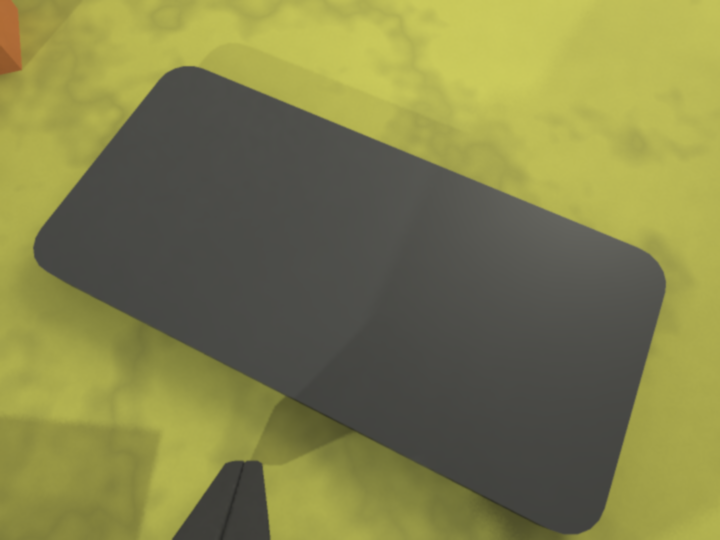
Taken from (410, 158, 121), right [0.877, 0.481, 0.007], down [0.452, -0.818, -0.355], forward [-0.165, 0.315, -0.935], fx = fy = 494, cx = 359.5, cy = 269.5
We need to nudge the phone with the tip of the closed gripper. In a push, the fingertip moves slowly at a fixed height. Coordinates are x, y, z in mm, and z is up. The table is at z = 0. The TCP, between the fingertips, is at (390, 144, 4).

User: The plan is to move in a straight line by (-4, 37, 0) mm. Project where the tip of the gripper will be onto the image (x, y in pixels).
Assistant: (318, 318)

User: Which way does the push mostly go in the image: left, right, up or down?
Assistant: up

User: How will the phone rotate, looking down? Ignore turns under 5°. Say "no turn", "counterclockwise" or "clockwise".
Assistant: no turn
